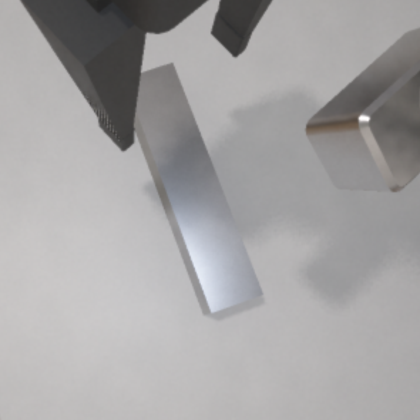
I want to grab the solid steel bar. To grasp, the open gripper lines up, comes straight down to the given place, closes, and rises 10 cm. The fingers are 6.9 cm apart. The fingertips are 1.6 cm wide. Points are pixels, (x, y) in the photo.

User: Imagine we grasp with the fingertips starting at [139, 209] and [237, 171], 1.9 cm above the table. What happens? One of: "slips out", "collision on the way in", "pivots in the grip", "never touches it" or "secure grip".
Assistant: secure grip
